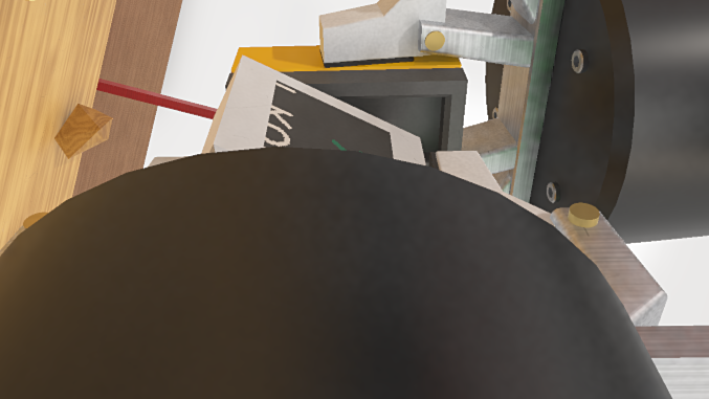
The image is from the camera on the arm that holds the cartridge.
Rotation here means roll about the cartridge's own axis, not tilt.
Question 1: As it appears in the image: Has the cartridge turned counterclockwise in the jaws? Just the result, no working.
No
